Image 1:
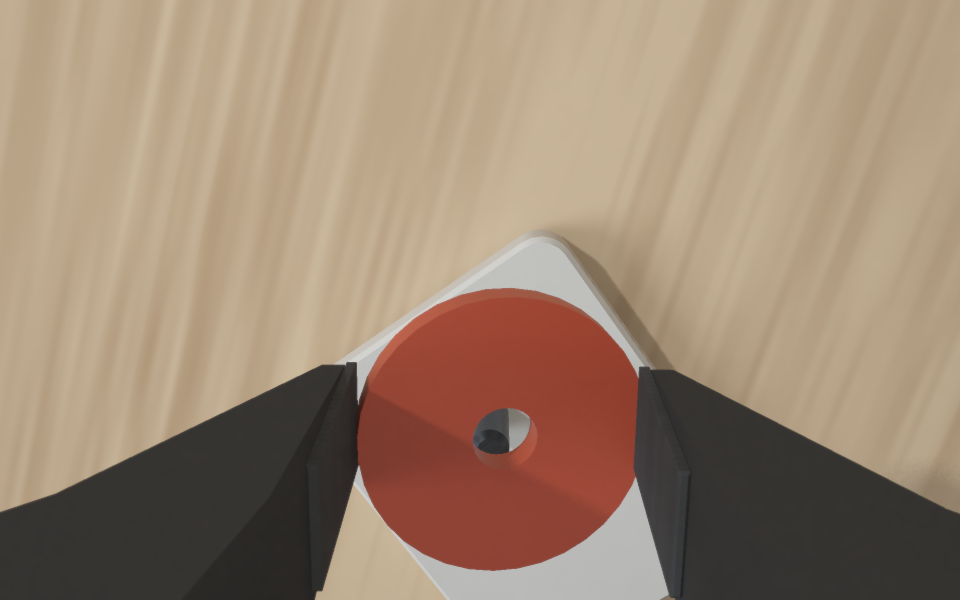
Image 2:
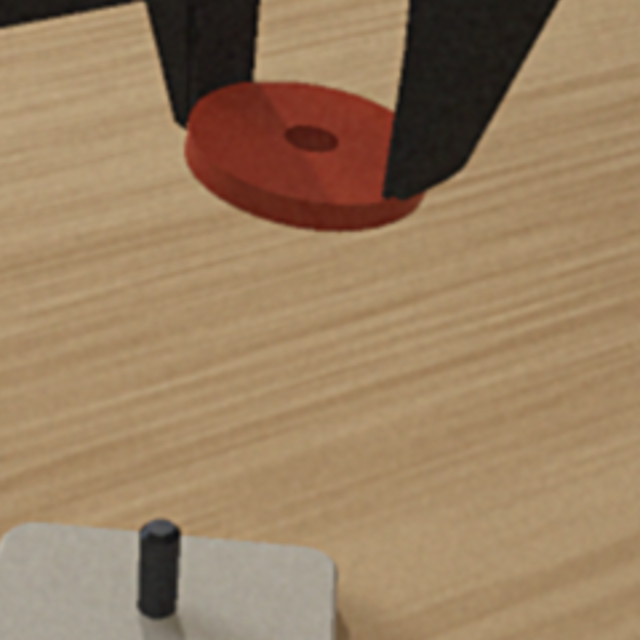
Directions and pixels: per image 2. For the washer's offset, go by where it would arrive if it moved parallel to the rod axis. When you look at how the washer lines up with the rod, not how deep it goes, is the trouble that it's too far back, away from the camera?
Yes
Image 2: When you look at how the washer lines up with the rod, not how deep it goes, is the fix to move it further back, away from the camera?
No
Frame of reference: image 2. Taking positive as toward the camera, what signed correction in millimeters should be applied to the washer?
+20.2 mm
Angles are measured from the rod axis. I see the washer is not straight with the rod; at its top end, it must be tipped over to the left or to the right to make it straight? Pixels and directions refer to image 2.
It must be tipped to the left.
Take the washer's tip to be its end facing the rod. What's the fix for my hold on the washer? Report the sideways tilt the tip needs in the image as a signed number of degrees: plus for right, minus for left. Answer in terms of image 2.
8°
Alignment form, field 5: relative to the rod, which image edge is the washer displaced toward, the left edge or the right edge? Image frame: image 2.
Right edge
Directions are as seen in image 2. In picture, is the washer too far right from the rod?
Yes
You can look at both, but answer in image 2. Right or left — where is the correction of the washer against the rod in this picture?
Left
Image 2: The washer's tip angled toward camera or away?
away
